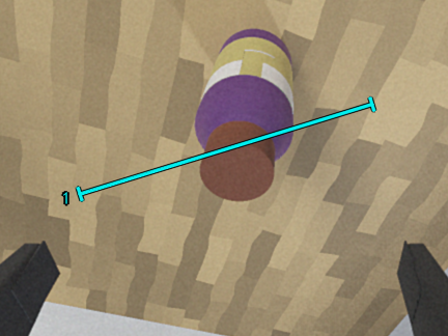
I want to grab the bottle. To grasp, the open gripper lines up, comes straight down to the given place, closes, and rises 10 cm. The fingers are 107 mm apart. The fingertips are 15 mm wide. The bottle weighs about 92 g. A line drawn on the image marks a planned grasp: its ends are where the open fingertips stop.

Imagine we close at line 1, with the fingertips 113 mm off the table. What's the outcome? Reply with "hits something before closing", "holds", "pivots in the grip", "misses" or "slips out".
misses
